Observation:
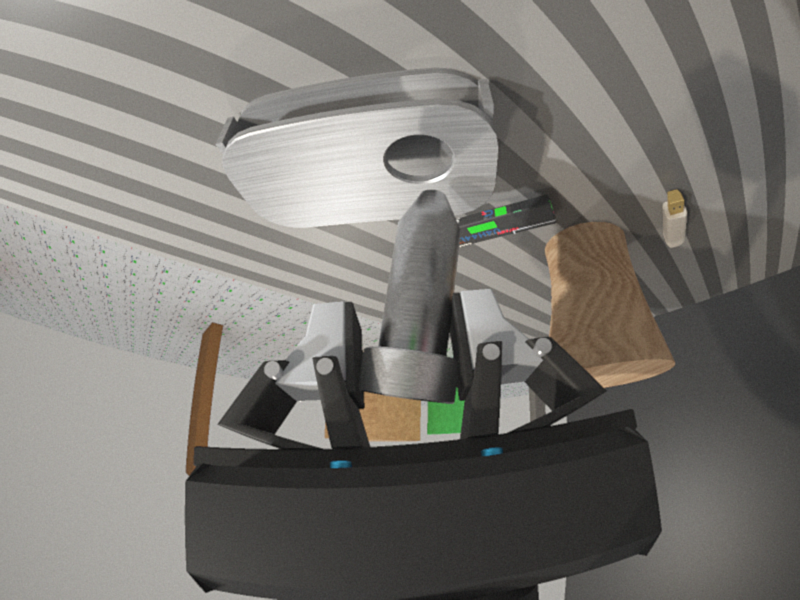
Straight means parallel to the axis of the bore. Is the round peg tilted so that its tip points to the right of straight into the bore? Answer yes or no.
yes

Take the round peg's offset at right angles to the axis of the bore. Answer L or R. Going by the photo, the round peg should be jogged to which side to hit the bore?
L

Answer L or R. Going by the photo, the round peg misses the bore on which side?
R

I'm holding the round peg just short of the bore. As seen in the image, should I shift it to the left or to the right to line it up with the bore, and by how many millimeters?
To the left, 4.6 mm

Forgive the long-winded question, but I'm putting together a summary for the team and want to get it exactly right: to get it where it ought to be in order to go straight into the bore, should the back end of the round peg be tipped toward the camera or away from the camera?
Toward

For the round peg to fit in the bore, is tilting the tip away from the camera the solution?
Yes

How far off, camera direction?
7.8 mm too far from the camera.

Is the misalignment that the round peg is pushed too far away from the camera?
Yes
